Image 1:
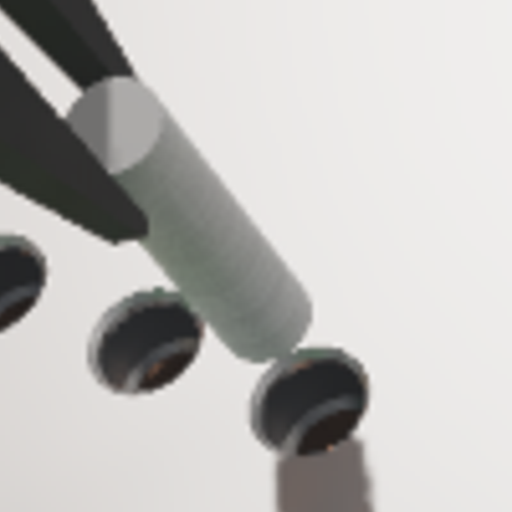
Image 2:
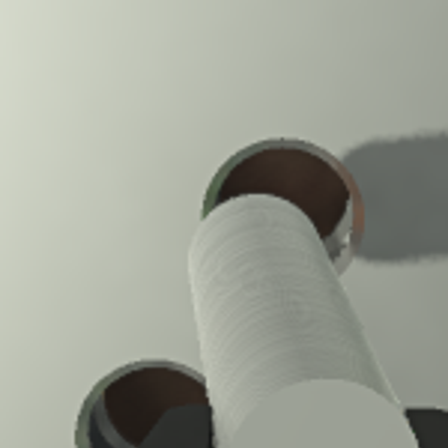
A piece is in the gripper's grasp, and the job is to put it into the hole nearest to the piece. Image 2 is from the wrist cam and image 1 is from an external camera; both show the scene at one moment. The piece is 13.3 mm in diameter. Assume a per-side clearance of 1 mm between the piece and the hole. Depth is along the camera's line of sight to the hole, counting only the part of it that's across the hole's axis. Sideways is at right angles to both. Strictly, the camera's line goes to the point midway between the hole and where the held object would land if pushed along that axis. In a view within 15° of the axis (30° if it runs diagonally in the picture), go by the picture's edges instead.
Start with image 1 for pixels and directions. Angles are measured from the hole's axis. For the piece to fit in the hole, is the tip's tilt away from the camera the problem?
Yes

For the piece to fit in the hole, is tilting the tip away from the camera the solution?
No

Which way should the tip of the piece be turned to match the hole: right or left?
Left

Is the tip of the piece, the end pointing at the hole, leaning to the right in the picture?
Yes

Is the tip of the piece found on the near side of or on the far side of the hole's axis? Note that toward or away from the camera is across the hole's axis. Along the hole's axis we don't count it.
far side

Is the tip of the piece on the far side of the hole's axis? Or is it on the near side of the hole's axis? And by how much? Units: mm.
far side, 2.1 mm
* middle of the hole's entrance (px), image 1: [309, 401]
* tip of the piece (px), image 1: [265, 318]
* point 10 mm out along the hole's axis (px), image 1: [285, 364]
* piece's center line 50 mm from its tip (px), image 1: [129, 148]
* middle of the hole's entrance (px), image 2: [283, 218]
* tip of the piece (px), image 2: [255, 261]
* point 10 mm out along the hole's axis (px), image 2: [281, 240]
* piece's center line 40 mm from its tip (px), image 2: [297, 395]
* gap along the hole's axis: 18.1 mm
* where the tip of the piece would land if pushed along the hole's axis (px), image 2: [261, 219]
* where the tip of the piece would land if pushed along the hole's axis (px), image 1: [308, 386]
